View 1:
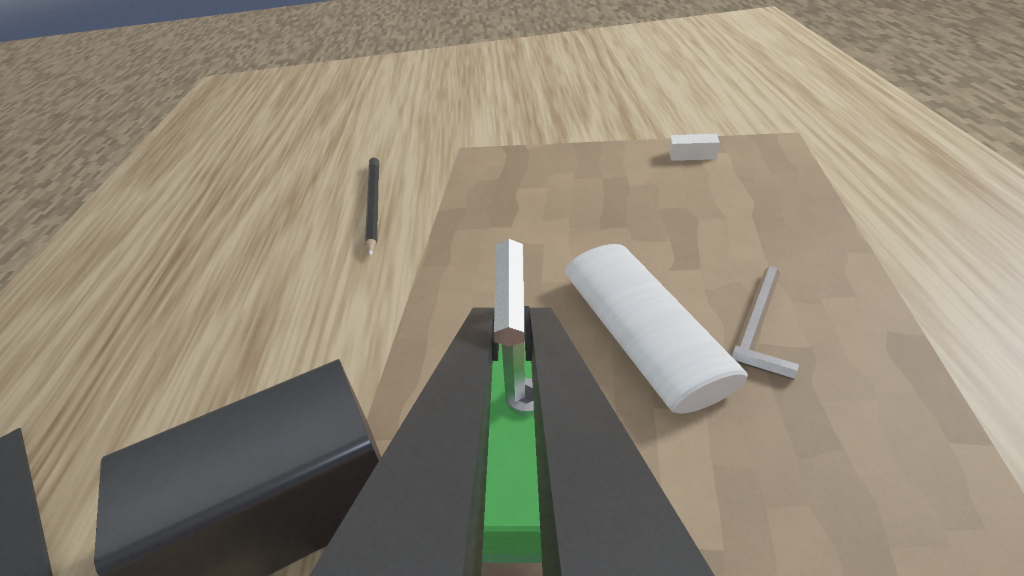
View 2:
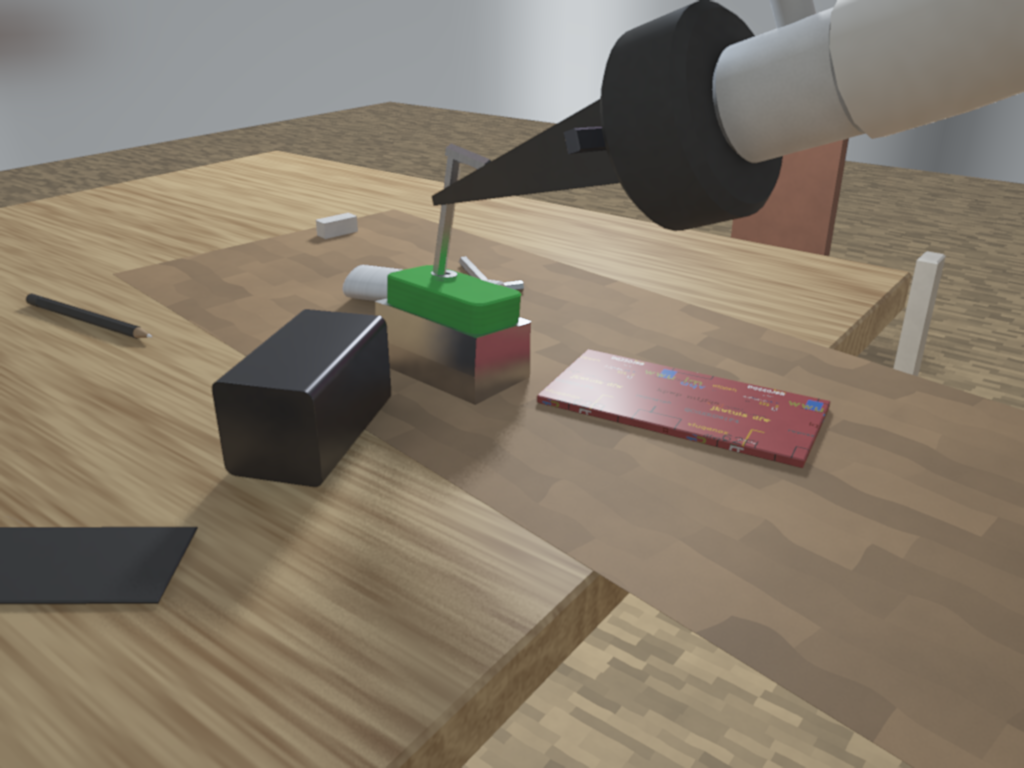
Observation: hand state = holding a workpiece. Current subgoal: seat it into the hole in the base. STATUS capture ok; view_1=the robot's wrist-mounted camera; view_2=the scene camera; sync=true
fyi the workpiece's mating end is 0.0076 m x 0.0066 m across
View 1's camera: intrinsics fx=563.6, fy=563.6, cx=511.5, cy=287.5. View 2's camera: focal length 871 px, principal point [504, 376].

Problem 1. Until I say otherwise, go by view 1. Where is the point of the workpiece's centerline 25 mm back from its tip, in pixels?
[513, 351]

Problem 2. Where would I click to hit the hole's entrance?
[526, 394]

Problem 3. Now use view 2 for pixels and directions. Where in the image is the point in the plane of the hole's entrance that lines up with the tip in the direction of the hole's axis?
[439, 274]

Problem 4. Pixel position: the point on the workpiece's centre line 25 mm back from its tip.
[445, 229]

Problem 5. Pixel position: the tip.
[439, 273]

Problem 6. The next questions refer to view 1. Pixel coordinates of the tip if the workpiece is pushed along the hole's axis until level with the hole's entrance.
[515, 393]

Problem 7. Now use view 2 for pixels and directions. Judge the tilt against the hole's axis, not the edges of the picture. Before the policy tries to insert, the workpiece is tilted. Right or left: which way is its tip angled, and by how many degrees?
Left, 5 degrees

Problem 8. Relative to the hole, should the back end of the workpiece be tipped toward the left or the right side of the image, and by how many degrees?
Toward the left side, 5 degrees

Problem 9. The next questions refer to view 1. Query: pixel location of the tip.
[515, 392]

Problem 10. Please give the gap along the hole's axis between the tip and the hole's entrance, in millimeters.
0.7

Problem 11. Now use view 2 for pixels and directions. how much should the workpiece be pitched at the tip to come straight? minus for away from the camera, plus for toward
+7°

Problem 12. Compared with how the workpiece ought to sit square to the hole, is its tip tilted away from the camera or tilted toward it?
Away from the camera

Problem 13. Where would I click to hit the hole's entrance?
[444, 273]

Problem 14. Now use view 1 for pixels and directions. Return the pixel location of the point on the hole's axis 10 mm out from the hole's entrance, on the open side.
[526, 375]

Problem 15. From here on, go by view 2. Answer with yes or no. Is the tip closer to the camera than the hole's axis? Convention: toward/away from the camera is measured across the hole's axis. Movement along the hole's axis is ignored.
Yes
